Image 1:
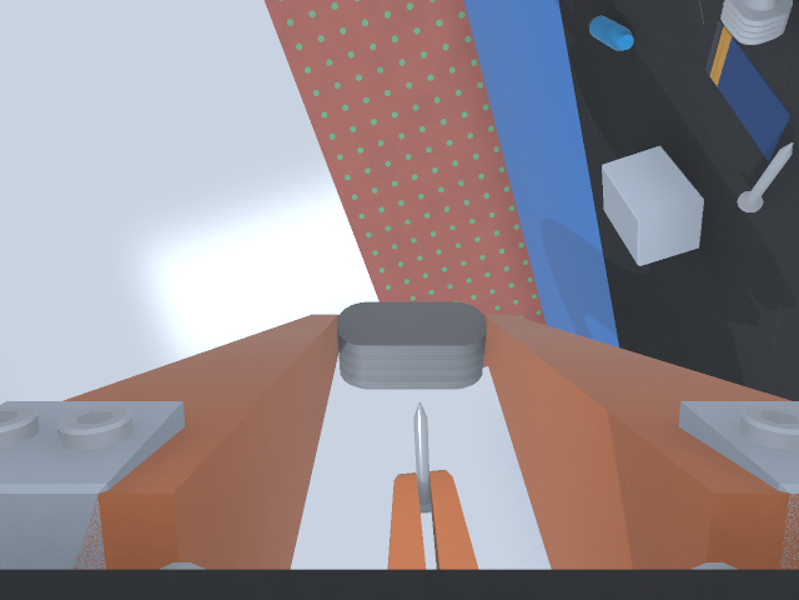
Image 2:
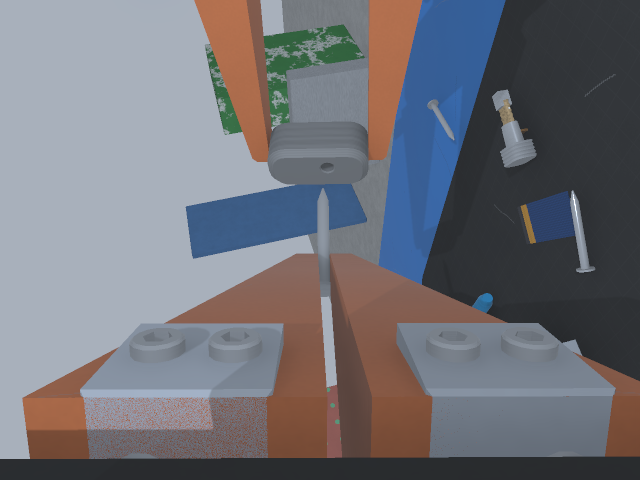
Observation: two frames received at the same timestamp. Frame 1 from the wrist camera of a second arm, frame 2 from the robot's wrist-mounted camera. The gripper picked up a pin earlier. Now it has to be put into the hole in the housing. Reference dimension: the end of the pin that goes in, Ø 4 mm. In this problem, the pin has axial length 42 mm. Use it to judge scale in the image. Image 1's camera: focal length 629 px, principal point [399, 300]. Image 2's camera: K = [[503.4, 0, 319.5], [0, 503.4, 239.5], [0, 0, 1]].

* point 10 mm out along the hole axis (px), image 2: [326, 188]
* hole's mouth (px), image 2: [327, 168]
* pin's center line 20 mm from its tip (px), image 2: [323, 234]

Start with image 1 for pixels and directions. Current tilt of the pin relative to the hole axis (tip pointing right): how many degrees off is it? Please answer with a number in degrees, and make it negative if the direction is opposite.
-3

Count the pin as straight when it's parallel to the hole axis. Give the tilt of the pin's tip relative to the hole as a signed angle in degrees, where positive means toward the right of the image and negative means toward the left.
-3°

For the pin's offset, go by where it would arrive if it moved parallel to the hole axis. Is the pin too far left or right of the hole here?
left

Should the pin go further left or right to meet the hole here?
right
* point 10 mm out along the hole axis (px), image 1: [424, 403]
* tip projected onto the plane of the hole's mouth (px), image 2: [324, 168]
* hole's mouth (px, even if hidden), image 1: [425, 375]
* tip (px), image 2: [322, 188]
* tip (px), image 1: [419, 402]
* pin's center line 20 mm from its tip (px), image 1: [422, 453]
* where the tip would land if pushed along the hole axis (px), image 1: [420, 375]

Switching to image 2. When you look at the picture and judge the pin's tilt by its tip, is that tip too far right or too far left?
The tip is too far left.

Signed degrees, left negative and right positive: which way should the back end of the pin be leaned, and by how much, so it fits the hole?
-3°
